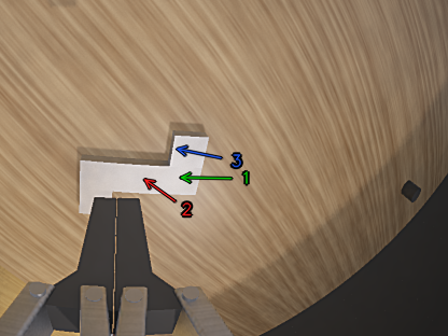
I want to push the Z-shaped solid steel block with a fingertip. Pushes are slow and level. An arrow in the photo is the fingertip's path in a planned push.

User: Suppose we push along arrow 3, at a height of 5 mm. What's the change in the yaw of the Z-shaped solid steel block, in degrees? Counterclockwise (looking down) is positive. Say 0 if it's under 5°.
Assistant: 15
